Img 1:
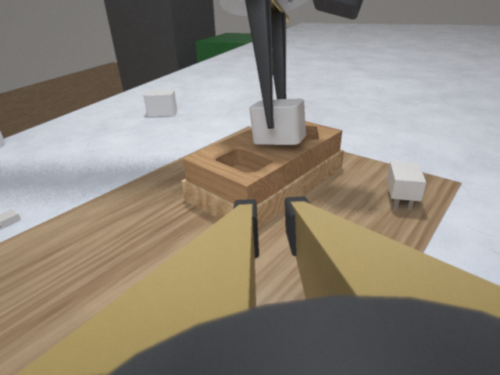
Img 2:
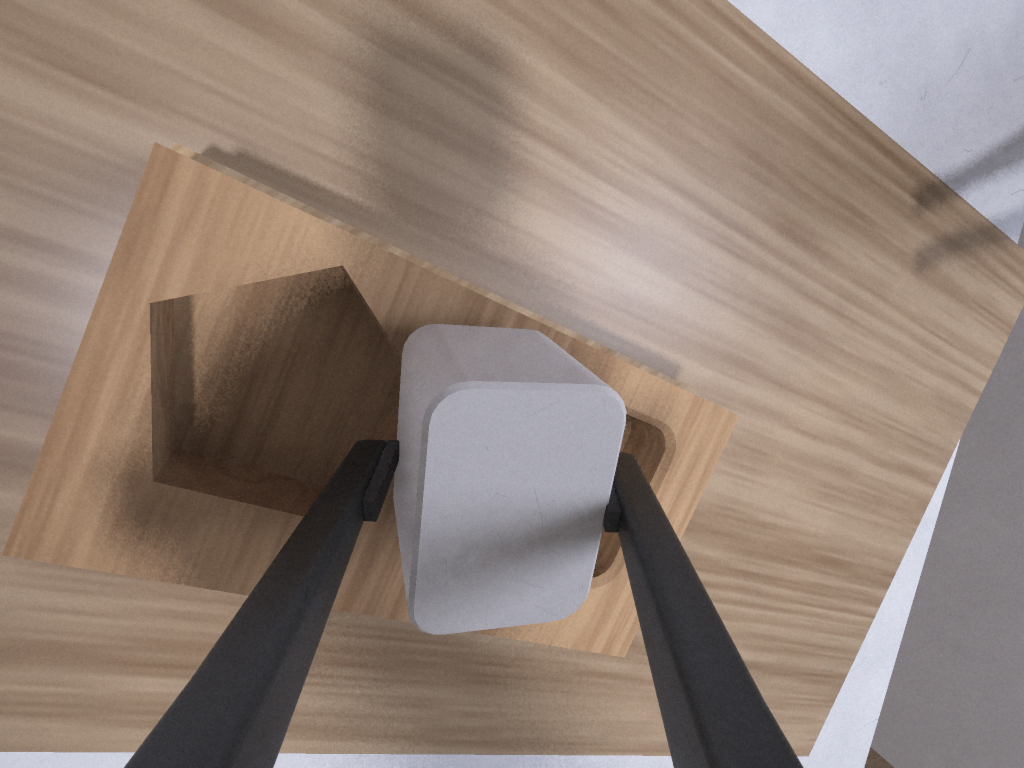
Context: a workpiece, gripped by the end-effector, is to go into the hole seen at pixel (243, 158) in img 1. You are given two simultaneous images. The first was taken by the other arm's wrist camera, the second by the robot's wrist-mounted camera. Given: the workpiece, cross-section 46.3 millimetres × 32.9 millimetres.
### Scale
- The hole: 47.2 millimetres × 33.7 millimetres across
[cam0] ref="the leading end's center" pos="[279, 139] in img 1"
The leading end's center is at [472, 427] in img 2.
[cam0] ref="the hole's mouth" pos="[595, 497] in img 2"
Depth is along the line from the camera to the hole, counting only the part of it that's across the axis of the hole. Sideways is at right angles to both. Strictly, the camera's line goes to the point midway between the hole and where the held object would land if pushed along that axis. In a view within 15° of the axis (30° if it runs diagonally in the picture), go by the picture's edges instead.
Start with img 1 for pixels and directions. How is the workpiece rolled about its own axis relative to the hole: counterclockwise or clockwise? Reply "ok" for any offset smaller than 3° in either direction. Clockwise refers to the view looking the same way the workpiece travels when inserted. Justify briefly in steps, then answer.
Across its leading end, its midline runs from [258, 139] to [302, 139]
Matched to the hole, that would run from [262, 137] to [298, 142]
So it's rolled about 20° counterclockwise
=> counterclockwise
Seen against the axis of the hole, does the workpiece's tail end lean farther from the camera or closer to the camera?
farther
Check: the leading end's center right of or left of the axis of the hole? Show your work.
Leading end at [279, 139], hole at [243, 158]
Gap along the axis ≈ 6.3 mm
Pushed straight in, it lands at [279, 145]
Its miss has a component of 36.4 px right
Scale that way ≈ 1.06 px/mm
Offset = 36.4 / 1.06 = 34.3 mm
=> right
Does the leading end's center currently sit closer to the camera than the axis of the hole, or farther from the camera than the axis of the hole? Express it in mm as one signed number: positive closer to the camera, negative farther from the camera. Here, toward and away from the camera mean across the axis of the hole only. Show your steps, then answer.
Img 1: leading end at [279, 139], hole at [243, 158]
Img 2: leading end at [472, 427], hole at [595, 497]
Let g be the gap along the axis, d the offset away from img 1's camera, and s the offset to the right in img 1
s ≈ 34.2 mm
In img 1 it looks 16.8 mm out along the axis: 0.9 g + 0.44 d - 0.03 s = 16.8
In img 2 it looks 6.0 mm across the axis (down is positive): 0.86 d - 0.52 s = 6.0
Solving: g = 6.3 mm, d = 27.7 mm
=> -27.7
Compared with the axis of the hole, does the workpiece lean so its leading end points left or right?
right
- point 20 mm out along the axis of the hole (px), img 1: [242, 138]
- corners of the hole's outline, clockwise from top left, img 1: [212, 157], [237, 146], [275, 159], [250, 173]
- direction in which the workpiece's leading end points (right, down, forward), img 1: [0.12, 0.90, 0.41]
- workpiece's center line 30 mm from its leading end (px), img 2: [508, 501]
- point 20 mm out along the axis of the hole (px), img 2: [637, 533]
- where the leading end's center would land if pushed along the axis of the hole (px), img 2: [464, 419]
